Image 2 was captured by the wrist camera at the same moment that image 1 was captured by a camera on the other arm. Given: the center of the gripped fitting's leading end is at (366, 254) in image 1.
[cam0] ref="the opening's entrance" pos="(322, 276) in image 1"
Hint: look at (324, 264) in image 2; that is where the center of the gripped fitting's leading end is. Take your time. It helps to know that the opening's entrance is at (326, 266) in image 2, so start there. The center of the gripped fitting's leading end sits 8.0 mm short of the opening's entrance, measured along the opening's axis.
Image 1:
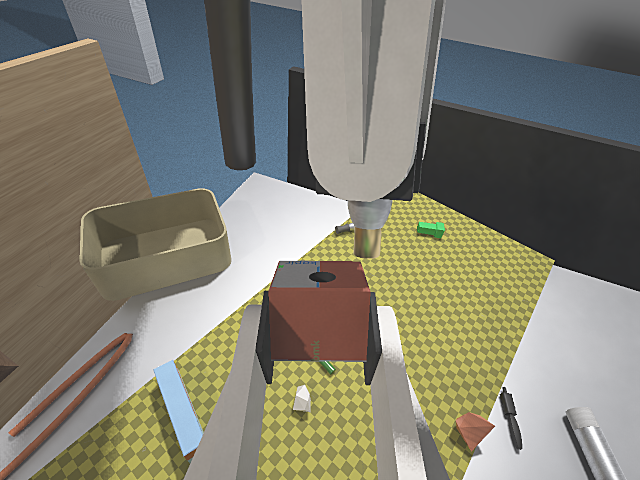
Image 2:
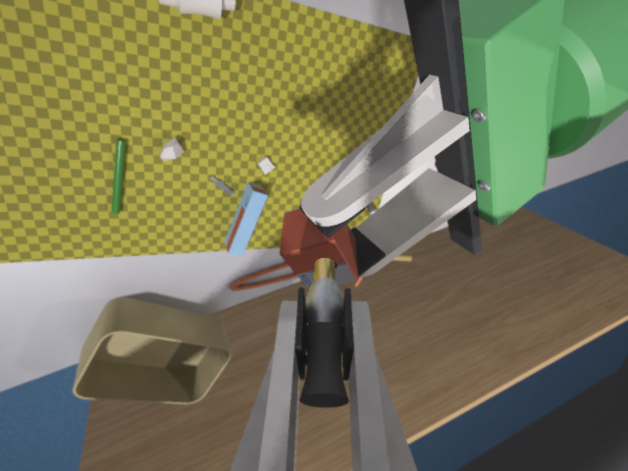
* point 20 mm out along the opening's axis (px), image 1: (323, 205)
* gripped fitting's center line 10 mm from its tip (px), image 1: (368, 216)
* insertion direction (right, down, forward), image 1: [-0.01, 0.96, 0.29]
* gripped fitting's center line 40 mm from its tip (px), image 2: (324, 396)
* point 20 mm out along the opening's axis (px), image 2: (326, 315)
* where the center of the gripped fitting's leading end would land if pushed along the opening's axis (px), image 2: (324, 245)
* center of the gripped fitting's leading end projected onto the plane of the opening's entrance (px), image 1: (365, 283)

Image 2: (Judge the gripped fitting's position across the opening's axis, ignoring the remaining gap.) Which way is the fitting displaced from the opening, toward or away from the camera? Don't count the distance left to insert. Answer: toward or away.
toward

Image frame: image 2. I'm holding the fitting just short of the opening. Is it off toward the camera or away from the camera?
It's off toward the camera.

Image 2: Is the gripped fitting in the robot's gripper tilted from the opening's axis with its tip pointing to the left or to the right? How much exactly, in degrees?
0°

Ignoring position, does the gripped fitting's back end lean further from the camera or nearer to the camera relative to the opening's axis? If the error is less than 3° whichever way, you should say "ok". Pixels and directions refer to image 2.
ok
